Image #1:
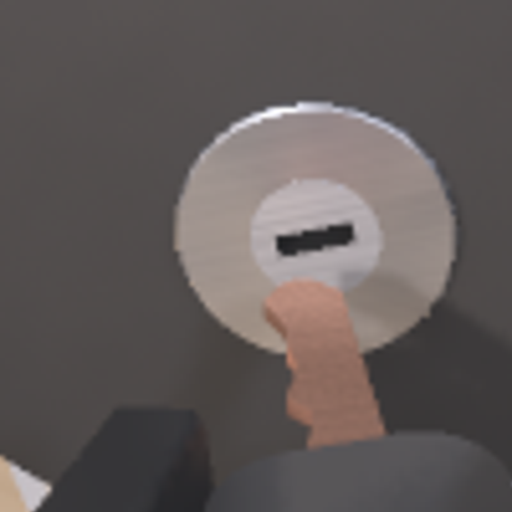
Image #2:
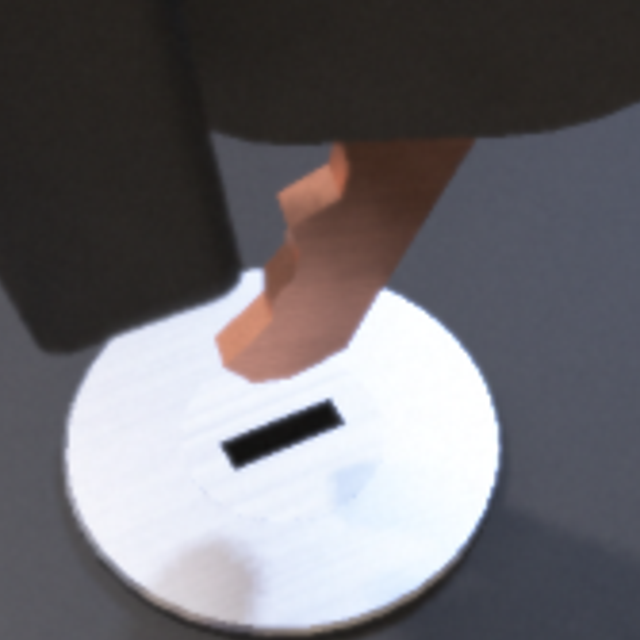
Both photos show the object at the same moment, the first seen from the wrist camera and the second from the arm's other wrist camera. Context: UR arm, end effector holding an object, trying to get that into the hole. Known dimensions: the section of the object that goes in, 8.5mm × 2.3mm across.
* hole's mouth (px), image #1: [315, 239]
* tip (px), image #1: [297, 288]
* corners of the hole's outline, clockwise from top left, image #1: [274, 236], [351, 221], [357, 242], [280, 257]
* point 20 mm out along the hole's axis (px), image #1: [305, 331]
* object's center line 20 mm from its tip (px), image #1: [329, 413]
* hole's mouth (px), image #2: [283, 433]
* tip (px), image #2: [267, 366]
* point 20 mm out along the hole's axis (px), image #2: [291, 257]
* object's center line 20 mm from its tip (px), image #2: [360, 184]
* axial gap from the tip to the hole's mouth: 0.0099 m
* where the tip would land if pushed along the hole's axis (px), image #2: [265, 445]
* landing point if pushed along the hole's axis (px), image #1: [302, 245]
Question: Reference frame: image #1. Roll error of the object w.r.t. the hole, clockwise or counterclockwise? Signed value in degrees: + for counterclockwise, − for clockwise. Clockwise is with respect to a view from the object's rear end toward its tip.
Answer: -9.1
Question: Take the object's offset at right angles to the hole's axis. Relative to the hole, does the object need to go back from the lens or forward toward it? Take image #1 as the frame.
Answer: Forward toward the lens, 0.9 mm.
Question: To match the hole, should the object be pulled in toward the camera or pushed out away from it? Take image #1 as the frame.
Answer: Pulled in
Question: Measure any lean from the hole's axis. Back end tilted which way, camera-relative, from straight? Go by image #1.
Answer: Away from the camera.
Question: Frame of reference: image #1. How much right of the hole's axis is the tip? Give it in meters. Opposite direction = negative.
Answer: -0.0013
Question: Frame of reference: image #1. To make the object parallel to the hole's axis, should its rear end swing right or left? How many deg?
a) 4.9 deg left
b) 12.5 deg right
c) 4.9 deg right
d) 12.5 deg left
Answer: d
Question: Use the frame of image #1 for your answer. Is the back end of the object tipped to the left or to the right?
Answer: right
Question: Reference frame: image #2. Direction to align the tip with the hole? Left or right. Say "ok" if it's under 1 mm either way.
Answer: right
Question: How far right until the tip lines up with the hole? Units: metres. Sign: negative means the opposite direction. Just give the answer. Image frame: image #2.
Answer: +0.0012
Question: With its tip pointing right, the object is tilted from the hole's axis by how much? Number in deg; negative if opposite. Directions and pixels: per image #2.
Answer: -13.1
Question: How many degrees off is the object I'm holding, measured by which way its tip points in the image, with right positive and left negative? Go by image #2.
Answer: -13.1°
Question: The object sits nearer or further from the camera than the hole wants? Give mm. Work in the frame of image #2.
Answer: Nearer, 1.0 mm.
